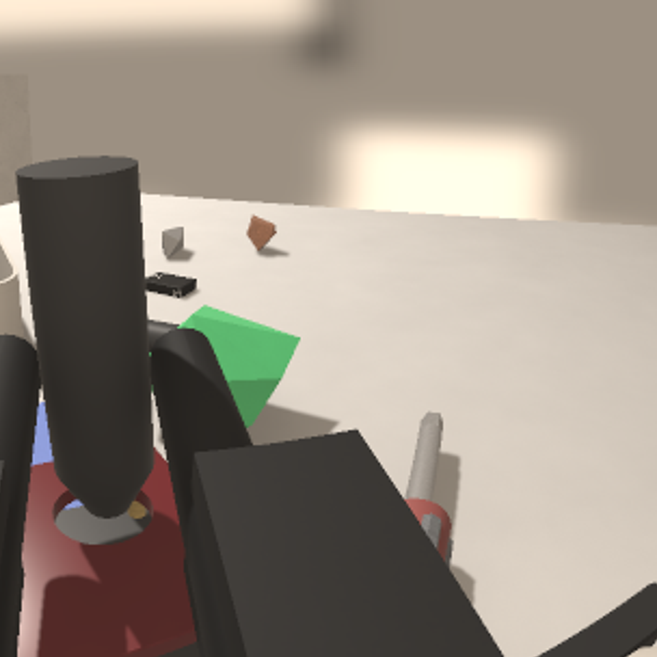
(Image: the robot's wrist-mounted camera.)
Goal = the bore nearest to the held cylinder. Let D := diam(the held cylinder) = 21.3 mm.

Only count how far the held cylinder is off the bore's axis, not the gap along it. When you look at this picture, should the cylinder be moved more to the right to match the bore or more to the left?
left
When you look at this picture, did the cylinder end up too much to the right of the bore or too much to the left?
right
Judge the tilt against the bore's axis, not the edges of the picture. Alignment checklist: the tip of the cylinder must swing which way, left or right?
left
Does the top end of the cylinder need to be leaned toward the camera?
No
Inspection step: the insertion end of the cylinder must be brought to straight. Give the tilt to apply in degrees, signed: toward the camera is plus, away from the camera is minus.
2°
